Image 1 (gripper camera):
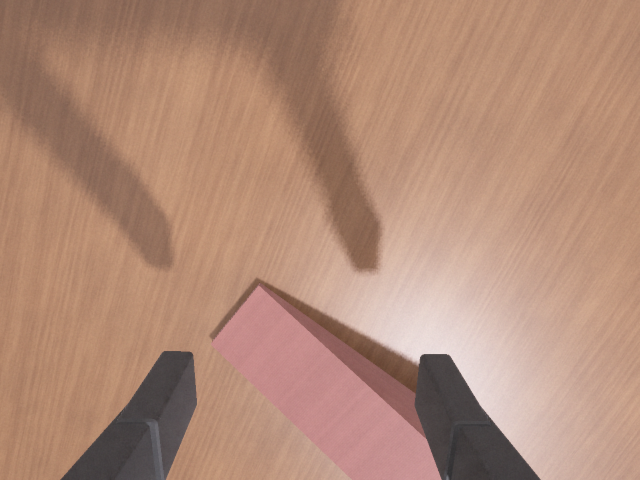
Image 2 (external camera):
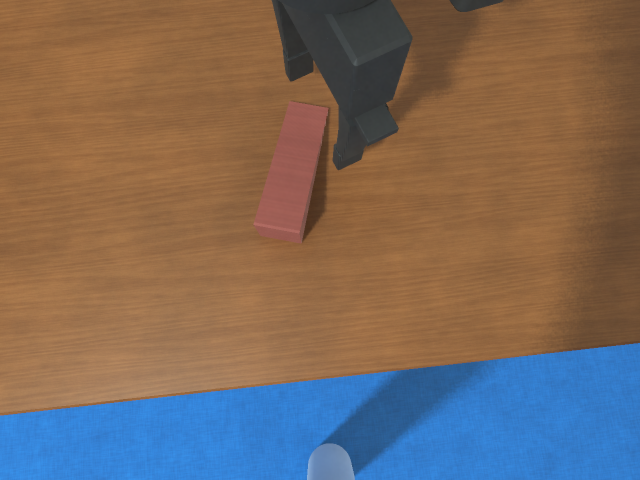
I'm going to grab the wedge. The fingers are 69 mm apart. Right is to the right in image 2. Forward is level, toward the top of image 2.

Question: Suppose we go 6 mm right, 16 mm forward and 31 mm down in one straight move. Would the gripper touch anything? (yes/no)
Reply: no
